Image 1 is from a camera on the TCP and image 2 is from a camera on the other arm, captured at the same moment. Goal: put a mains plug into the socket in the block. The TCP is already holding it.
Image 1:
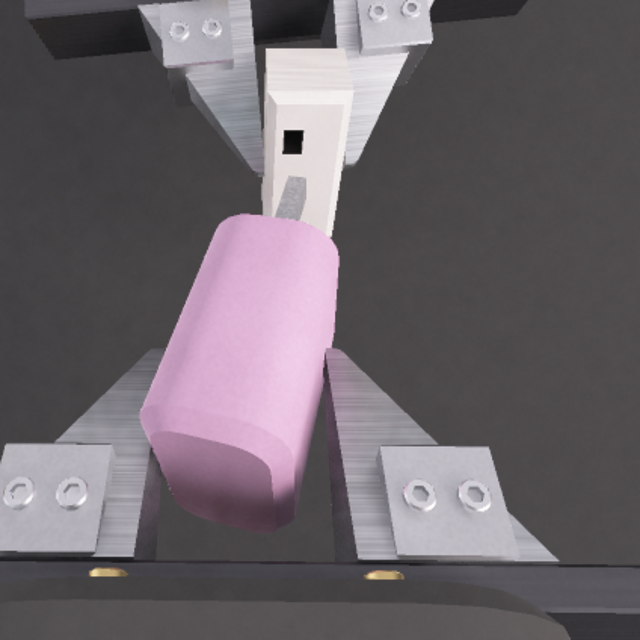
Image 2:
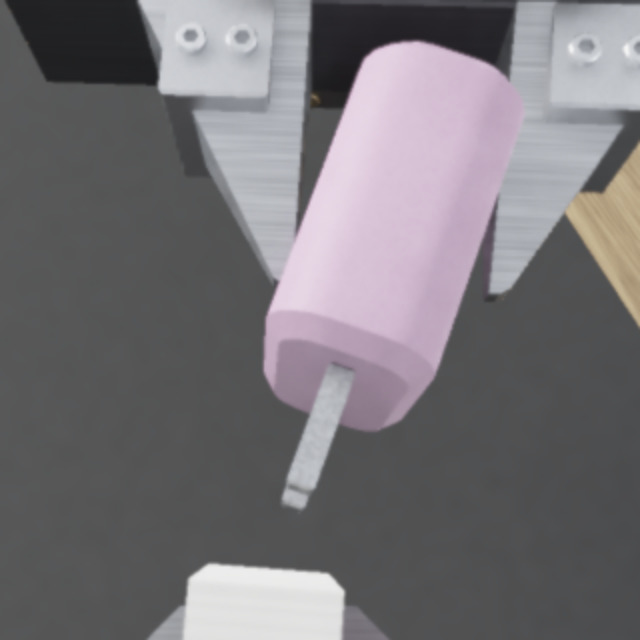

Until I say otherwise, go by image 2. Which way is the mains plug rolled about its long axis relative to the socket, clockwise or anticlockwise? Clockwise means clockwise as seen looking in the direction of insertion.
anticlockwise
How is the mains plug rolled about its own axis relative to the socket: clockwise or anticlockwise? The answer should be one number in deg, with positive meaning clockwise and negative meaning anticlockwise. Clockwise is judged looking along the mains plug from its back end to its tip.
-4
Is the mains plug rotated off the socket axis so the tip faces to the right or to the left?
left
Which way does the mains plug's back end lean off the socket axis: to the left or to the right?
right
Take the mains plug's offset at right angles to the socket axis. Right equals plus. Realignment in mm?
1.3 mm
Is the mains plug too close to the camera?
No.
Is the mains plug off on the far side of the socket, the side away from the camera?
Yes
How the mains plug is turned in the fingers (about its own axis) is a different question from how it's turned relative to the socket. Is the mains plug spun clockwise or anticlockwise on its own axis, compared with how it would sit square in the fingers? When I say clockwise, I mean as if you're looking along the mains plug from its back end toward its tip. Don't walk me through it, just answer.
anticlockwise
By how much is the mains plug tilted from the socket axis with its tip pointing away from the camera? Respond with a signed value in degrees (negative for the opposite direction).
-1
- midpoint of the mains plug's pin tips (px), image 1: (298, 220)
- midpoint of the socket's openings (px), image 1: (290, 178)
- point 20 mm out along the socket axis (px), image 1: (294, 236)
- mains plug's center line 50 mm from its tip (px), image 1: (242, 406)
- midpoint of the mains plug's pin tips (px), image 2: (294, 499)
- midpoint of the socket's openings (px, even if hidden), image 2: (297, 577)
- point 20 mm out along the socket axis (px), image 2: (307, 447)
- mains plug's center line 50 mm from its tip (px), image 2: (397, 216)
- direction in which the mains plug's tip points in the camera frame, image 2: [-0.34, 0.93, -0.12]
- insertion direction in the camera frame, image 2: [-0.08, 0.99, -0.12]
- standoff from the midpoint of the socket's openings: 12.2 mm
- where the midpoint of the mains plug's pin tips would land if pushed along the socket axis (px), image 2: (288, 577)
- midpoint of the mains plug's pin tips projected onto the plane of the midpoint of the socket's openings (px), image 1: (295, 186)
